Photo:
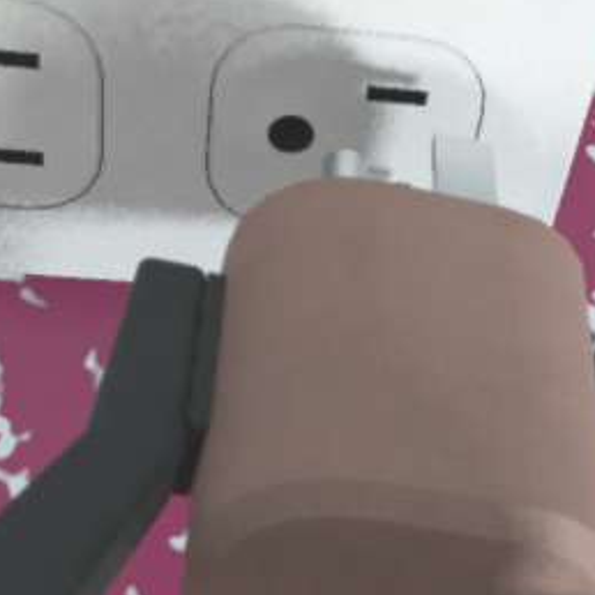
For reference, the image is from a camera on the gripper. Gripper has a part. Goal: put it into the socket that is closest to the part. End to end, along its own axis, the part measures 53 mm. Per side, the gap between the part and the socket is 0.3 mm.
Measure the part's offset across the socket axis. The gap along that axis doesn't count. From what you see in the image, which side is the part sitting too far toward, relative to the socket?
The right
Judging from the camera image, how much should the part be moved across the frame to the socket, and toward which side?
5.6 mm toward the left
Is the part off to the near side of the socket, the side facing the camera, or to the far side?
near
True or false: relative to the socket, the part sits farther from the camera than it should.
False
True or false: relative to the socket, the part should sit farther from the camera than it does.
True
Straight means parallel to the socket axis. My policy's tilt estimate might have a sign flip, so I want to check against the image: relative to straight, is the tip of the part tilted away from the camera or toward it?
The tip is tilted toward the camera.
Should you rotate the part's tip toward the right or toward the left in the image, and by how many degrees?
Toward the left, 4°
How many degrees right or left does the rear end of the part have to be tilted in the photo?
4° right.
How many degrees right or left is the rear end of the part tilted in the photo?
4° left.
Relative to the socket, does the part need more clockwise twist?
No.
